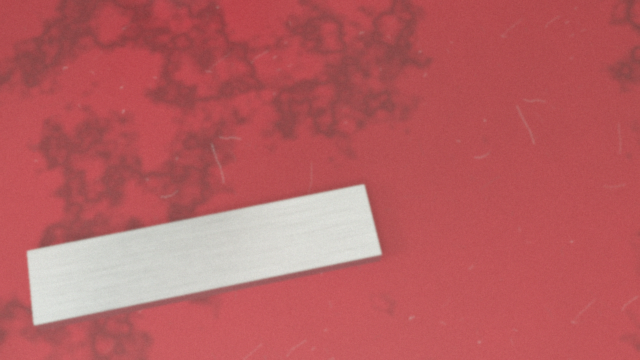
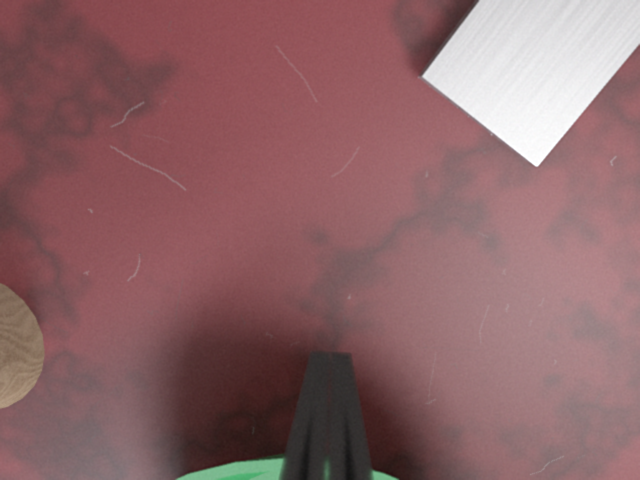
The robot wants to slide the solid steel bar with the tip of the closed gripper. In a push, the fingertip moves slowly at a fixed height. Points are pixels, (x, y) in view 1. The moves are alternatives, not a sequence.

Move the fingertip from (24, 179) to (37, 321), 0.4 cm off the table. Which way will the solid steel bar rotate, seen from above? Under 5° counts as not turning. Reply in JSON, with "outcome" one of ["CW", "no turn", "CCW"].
{"outcome": "CCW"}

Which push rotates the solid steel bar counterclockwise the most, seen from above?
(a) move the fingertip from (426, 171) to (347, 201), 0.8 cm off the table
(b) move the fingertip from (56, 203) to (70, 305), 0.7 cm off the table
(b)

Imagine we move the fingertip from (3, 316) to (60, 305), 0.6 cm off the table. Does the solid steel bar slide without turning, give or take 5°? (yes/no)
yes
